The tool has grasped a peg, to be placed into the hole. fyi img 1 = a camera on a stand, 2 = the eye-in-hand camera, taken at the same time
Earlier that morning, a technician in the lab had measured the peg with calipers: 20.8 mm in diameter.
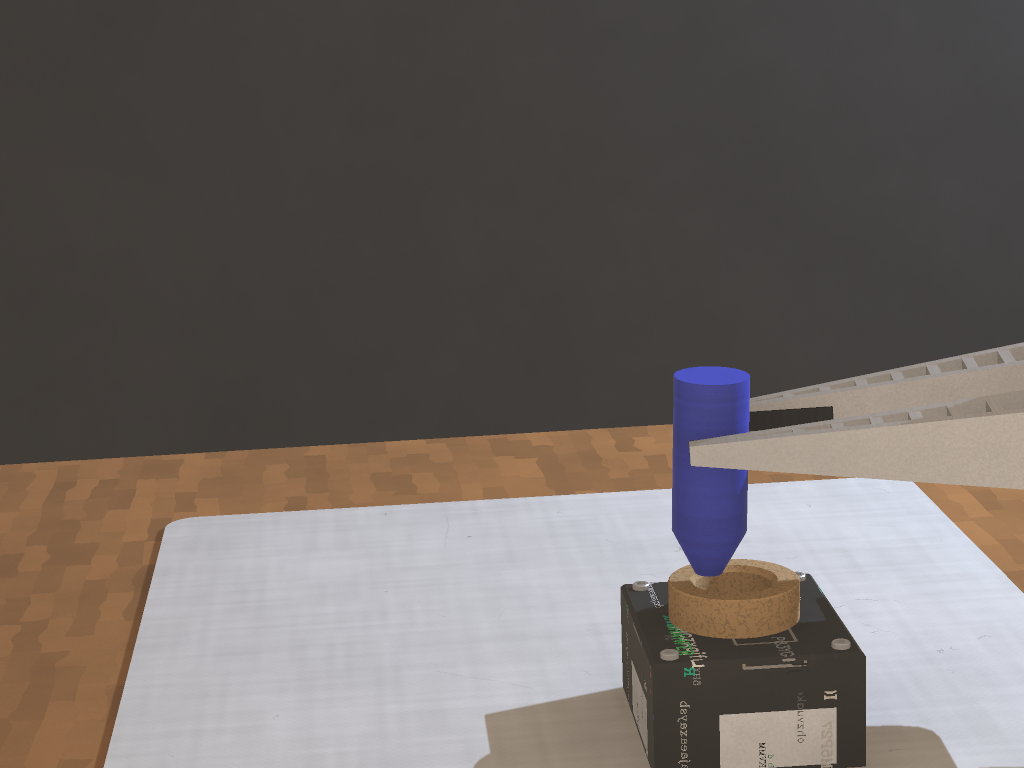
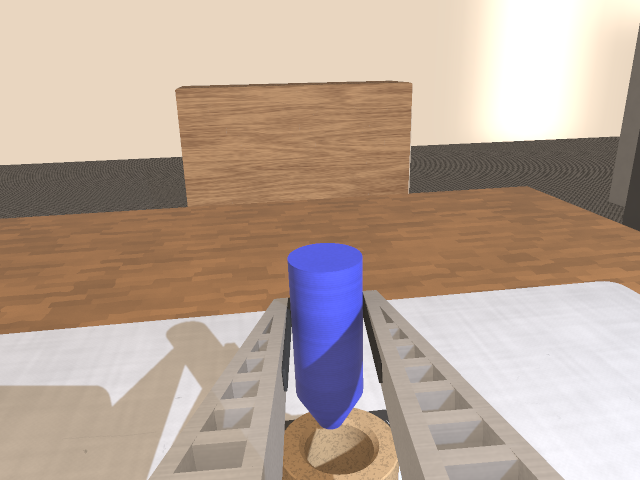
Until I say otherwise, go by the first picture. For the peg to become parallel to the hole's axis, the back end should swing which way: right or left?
Left
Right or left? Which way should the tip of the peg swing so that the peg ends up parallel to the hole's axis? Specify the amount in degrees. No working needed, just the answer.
Right, 1.8 degrees
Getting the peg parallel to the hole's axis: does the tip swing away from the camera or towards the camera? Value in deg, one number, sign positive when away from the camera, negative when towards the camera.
-1.0
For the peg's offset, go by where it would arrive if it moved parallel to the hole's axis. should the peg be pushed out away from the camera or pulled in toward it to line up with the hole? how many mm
pushed out away from the camera, 2 mm
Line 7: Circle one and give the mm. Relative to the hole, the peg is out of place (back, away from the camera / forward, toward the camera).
Forward, toward the camera, 2 mm
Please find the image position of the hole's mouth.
(733, 578)
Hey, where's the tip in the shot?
(708, 571)
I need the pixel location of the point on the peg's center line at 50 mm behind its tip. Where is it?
(711, 399)
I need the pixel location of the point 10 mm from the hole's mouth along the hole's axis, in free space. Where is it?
(733, 544)
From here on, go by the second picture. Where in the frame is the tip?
(330, 420)
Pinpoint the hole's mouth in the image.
(338, 443)
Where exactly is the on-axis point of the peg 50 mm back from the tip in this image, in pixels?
(325, 278)
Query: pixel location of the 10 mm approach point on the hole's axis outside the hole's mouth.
(338, 416)
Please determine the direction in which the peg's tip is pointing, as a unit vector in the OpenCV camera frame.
[0.04, 0.93, 0.36]
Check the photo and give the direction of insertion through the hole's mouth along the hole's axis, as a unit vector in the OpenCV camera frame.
[0.02, 0.94, 0.33]
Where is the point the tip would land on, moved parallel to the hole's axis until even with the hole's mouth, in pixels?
(330, 428)
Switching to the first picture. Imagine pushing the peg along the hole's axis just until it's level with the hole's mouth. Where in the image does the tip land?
(708, 581)
